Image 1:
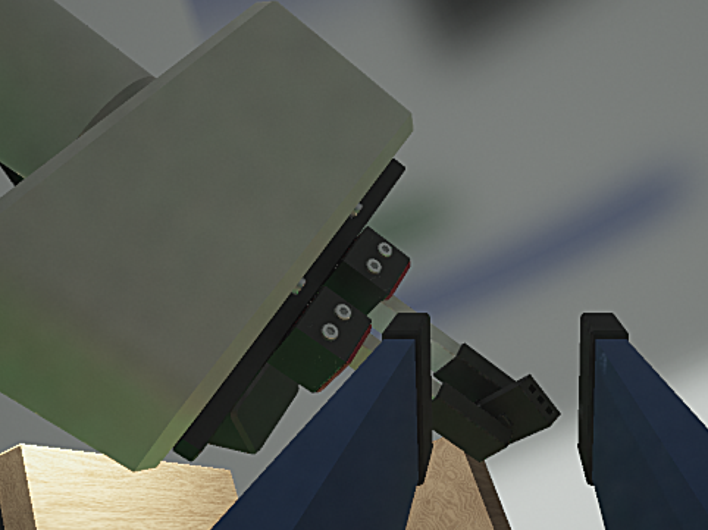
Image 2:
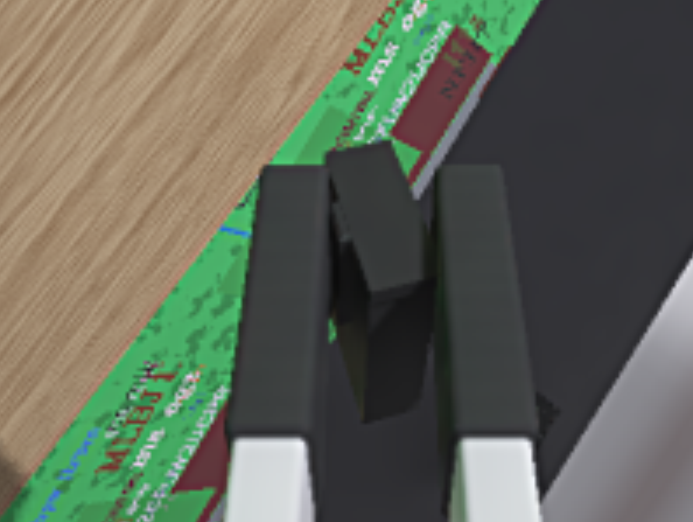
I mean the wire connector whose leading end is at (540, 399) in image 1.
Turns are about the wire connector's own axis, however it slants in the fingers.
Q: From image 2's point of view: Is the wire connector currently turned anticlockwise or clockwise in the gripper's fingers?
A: Anticlockwise

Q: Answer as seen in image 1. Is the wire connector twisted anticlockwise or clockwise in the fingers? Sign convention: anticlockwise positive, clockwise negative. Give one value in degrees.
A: -17.1
